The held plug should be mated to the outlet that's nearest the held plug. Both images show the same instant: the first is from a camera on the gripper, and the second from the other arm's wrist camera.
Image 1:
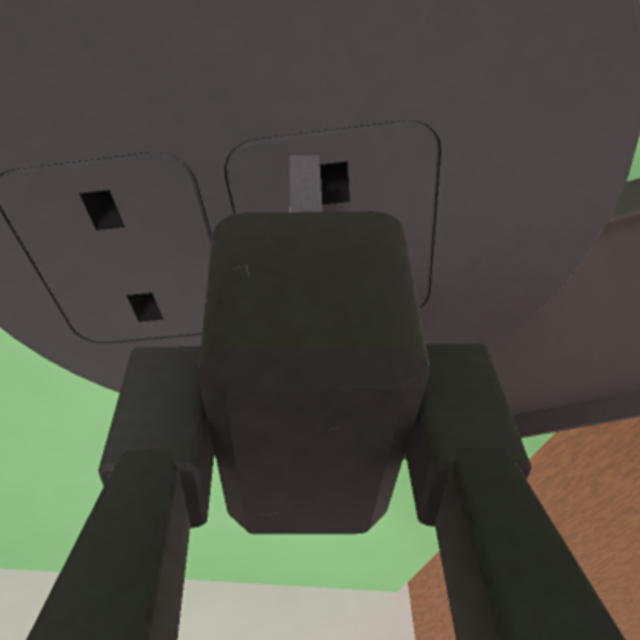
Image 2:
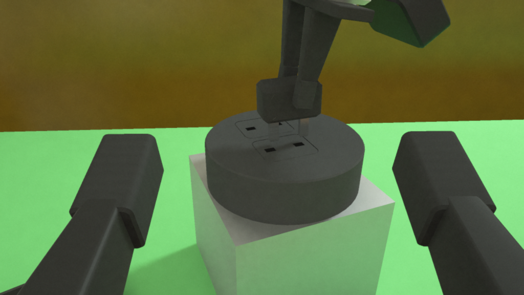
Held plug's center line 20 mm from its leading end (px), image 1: (305, 331)
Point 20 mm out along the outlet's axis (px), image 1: (345, 329)

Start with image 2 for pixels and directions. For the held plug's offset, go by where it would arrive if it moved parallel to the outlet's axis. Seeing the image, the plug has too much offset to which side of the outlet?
The right

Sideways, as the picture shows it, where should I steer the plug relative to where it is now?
Further left

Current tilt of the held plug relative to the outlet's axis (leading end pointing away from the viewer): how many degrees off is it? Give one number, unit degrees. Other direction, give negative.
0

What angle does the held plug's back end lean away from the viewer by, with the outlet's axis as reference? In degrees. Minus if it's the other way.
0
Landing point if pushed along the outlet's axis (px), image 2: (288, 142)
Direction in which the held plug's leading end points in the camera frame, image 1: [0.00, -0.80, 0.59]

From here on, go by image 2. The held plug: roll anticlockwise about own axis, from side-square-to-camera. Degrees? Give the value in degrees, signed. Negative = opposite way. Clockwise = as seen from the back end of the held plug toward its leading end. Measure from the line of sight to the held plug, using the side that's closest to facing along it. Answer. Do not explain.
20

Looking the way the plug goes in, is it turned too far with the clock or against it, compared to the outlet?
With it

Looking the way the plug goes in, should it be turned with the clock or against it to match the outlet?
Against it
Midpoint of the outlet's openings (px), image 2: (284, 147)

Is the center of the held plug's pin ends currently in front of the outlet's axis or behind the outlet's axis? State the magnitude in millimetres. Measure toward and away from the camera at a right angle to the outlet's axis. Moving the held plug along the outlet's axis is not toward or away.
7 mm behind

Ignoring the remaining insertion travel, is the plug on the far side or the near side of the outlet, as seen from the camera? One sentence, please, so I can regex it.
It is on the far side.
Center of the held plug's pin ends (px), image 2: (288, 137)
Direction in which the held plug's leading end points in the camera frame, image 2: [0.03, 0.88, 0.48]
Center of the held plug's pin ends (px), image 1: (302, 232)
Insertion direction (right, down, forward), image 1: [-0.01, -0.78, 0.62]
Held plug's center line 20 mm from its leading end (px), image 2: (288, 111)
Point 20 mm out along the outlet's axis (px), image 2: (285, 120)

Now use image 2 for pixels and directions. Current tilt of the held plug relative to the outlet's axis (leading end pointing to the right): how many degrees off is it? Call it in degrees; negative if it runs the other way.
2
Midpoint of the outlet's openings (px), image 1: (337, 240)
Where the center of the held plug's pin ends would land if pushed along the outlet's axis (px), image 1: (302, 217)

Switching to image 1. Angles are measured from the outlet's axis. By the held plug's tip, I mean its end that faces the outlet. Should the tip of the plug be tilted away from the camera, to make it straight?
Yes

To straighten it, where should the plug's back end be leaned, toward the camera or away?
It should be leaned toward the camera.
